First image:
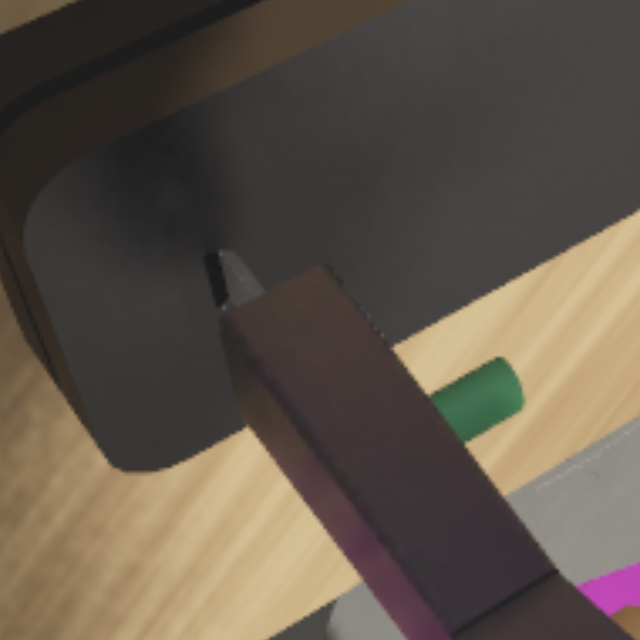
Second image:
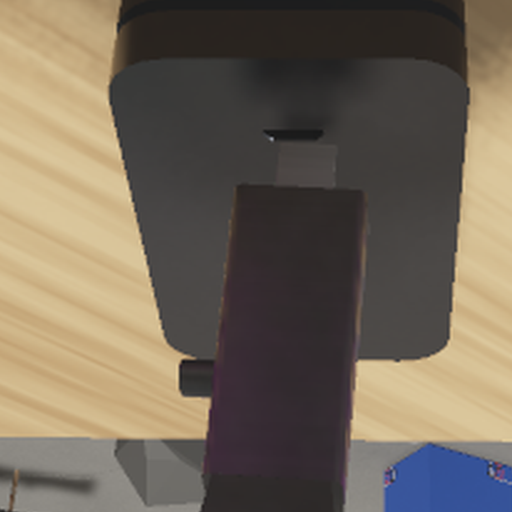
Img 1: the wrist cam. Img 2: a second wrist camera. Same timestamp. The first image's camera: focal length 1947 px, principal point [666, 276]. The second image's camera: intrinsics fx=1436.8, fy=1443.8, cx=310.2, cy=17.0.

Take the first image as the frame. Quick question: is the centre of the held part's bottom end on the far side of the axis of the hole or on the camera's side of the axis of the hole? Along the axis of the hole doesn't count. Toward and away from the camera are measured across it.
Camera's side
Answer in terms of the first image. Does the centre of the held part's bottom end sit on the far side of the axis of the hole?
No
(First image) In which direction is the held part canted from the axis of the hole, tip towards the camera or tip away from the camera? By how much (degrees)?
Towards, 3 deg
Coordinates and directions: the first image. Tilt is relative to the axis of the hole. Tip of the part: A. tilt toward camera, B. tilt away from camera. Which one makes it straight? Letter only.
B
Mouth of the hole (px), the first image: [221, 278]
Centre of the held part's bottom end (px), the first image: [230, 270]
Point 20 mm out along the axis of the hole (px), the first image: [420, 535]
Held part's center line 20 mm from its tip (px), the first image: [433, 541]
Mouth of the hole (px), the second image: [293, 135]
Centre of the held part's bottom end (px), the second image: [308, 147]
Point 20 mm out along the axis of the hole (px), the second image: [283, 386]
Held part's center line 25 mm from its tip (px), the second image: [276, 473]
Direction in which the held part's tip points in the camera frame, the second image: [0.08, -0.76, 0.64]
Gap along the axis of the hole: 1 mm
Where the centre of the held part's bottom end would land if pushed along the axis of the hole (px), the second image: [308, 138]
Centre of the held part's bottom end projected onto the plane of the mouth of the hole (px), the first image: [223, 261]
